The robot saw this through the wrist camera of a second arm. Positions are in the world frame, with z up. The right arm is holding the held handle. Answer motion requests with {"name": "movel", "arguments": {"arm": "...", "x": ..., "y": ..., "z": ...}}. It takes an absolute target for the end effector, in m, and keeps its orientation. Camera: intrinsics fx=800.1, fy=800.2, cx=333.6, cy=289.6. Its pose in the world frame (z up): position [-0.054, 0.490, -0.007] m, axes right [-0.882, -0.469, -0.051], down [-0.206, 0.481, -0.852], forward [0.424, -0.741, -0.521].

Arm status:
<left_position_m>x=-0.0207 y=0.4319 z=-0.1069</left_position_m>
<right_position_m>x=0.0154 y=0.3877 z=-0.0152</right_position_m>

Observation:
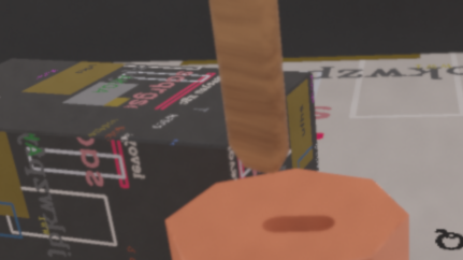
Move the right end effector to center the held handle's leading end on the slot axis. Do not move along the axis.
{"name": "movel", "arguments": {"arm": "right", "x": 0.0114, "y": 0.3834, "z": -0.0152}}
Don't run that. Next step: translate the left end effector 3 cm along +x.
{"name": "movel", "arguments": {"arm": "left", "x": 0.0093, "y": 0.4319, "z": -0.1069}}
